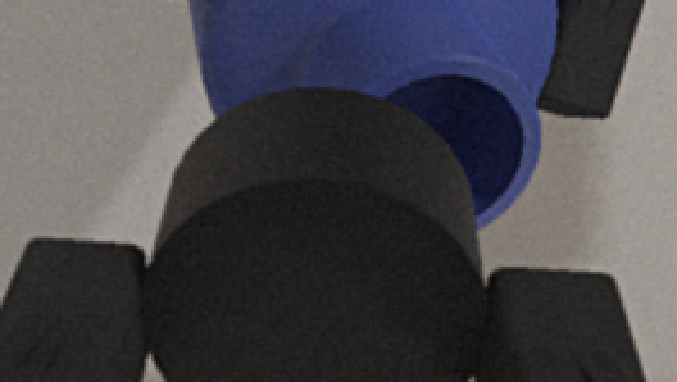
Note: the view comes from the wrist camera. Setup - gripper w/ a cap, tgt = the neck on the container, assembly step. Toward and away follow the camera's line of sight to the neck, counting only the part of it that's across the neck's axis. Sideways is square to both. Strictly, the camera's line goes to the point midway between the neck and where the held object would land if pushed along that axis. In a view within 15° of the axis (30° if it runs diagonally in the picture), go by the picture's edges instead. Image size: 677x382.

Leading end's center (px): (318, 222)
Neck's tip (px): (436, 156)
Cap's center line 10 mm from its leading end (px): (313, 299)
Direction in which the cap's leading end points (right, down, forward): [0.10, -0.57, 0.82]

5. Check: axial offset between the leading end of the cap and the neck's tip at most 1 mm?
No
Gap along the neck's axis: 6.7 mm
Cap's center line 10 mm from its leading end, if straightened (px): (340, 294)
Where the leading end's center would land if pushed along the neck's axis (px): (305, 181)

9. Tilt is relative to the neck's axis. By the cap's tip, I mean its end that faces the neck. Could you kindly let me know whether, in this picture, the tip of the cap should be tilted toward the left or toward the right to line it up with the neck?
The tip should be tilted toward the left.

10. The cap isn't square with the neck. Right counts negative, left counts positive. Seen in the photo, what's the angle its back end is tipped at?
11°
